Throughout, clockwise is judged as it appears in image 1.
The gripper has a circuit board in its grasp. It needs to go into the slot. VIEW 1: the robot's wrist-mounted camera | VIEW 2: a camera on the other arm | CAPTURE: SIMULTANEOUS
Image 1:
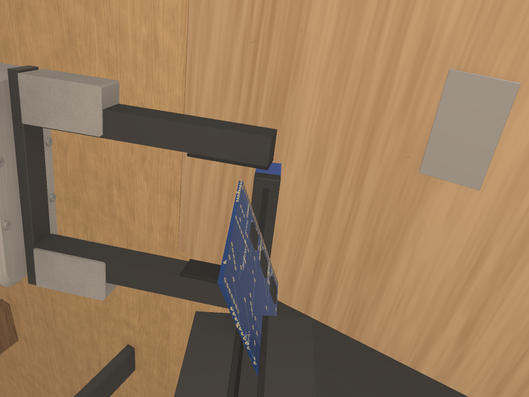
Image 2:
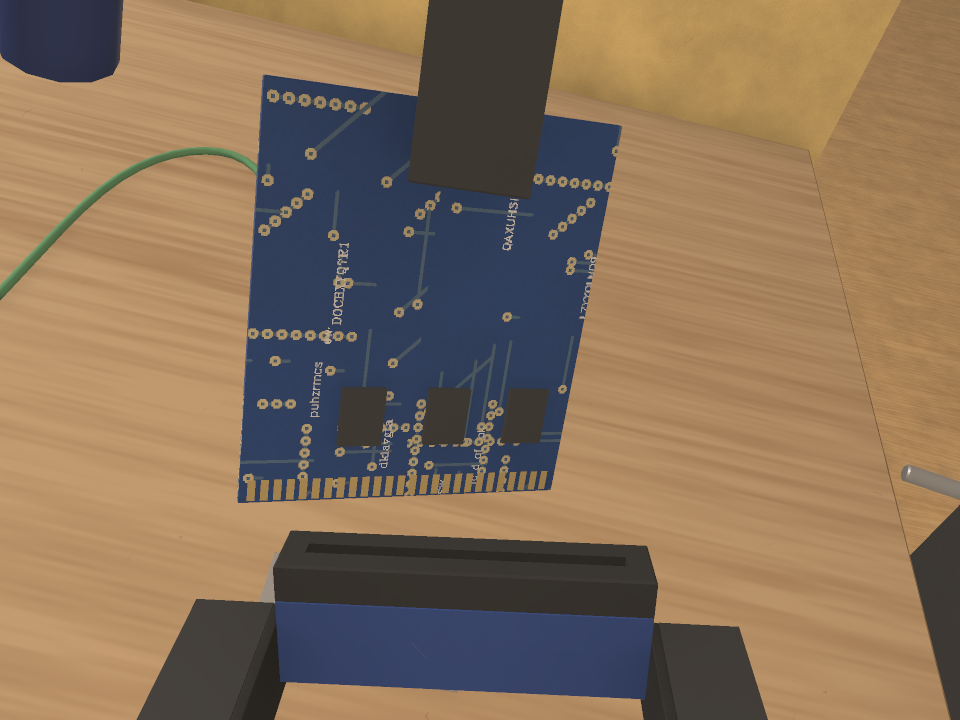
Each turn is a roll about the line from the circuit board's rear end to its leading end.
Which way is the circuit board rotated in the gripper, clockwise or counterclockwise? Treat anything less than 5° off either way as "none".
Counterclockwise
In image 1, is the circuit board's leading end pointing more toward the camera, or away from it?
Away
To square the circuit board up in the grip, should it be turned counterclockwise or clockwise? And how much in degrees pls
17.9° clockwise
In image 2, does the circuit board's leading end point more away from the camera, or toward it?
Away
